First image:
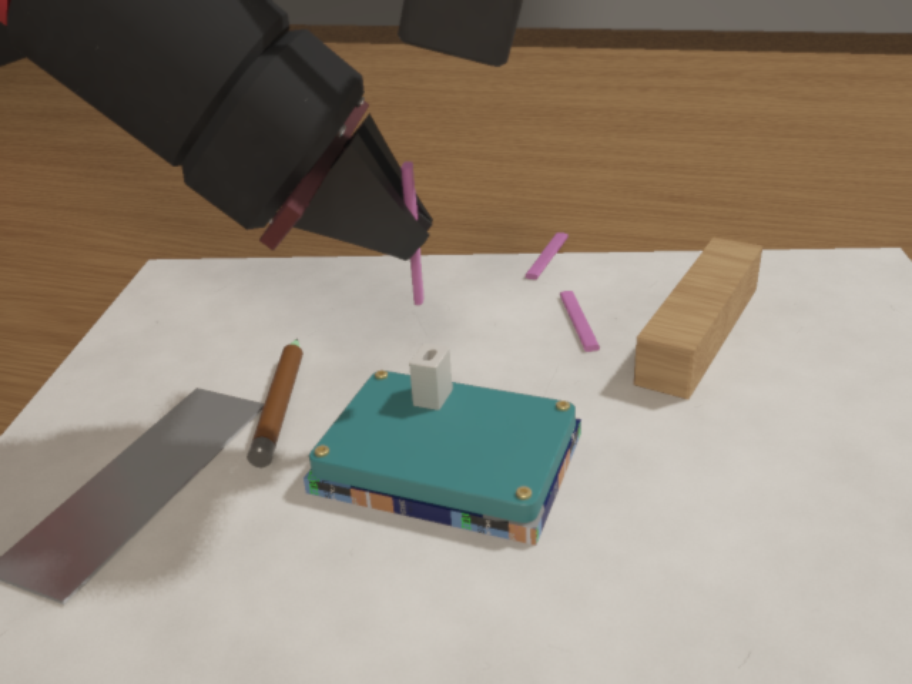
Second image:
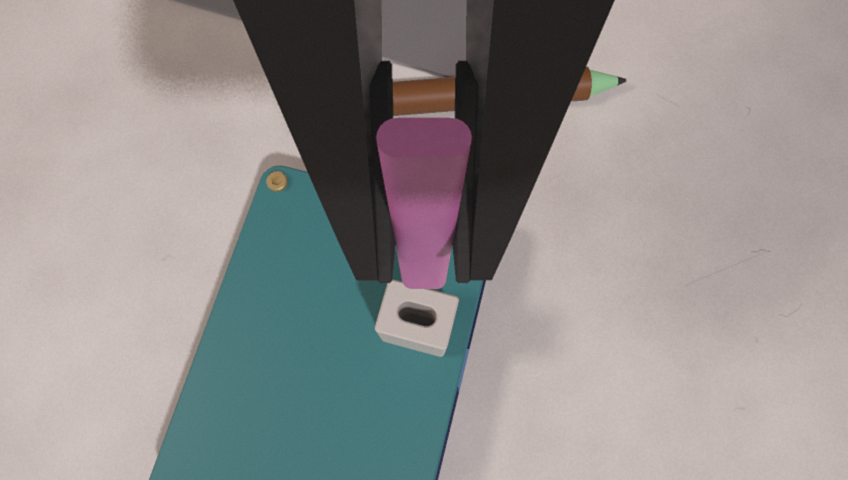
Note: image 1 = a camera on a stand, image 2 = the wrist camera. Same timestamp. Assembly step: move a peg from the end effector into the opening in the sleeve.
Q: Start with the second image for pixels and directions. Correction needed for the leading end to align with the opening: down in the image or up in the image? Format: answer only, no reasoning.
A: Down
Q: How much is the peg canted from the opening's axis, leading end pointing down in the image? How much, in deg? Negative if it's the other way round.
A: 0
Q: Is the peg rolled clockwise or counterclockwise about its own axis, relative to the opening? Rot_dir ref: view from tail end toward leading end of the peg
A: Counterclockwise
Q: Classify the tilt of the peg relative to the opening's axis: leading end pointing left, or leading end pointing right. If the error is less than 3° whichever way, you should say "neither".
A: neither
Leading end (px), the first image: x=419, y=300
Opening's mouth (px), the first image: x=429, y=354
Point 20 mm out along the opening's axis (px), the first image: x=426, y=314
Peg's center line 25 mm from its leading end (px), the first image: x=414, y=246
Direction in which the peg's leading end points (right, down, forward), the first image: [0.06, 0.85, 0.53]
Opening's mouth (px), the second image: x=417, y=313
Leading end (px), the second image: x=424, y=279
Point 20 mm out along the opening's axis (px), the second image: x=415, y=298
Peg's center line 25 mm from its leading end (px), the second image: x=424, y=242
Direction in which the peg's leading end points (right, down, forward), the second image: [0.00, 0.27, 0.96]
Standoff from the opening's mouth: 25.4 mm
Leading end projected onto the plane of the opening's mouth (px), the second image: x=424, y=302
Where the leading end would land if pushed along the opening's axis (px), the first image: x=423, y=352
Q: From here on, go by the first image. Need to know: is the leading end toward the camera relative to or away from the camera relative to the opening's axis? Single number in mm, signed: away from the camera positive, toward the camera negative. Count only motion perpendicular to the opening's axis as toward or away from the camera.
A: 2.0
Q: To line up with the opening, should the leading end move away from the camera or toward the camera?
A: Toward
